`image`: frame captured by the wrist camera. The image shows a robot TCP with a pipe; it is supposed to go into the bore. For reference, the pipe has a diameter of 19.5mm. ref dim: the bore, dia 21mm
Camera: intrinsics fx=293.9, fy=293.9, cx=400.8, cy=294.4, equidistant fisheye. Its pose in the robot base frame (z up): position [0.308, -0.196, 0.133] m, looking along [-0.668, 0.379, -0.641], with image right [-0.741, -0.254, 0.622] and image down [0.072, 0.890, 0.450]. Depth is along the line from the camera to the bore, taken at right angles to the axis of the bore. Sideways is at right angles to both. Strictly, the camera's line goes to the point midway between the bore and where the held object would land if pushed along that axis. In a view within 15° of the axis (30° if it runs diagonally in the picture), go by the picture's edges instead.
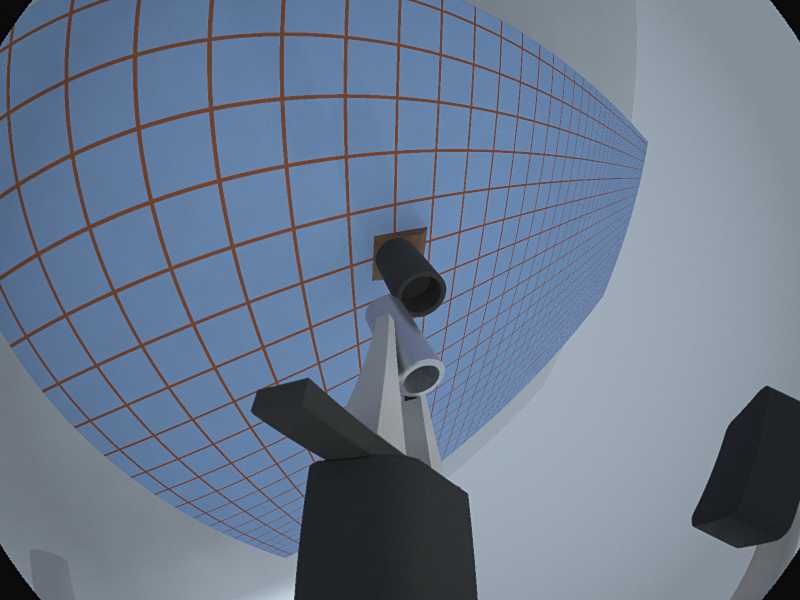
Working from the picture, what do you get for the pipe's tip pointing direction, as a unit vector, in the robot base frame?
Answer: [-0.32, -0.04, -0.95]

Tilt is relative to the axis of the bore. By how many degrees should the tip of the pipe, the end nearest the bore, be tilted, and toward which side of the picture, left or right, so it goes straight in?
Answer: 3° to the right

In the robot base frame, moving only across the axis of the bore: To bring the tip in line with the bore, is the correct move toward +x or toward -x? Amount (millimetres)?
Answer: -x, 15.5 mm

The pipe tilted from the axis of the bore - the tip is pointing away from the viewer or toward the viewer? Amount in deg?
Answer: 0°

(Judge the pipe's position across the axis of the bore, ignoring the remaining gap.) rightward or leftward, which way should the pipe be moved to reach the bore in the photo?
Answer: rightward

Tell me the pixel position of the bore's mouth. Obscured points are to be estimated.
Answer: [422, 295]

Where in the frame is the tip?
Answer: [384, 313]

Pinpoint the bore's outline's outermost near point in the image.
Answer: [414, 280]

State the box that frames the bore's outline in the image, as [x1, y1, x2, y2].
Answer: [401, 277, 441, 313]

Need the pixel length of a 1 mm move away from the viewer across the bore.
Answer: 1.6

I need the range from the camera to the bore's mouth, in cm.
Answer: 14.5 cm

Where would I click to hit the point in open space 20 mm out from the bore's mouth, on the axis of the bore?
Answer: [437, 319]

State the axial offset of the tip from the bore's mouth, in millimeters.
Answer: 1.2 mm

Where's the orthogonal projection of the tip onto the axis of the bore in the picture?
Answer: [422, 297]

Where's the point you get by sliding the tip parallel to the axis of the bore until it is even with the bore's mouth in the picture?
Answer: [384, 311]
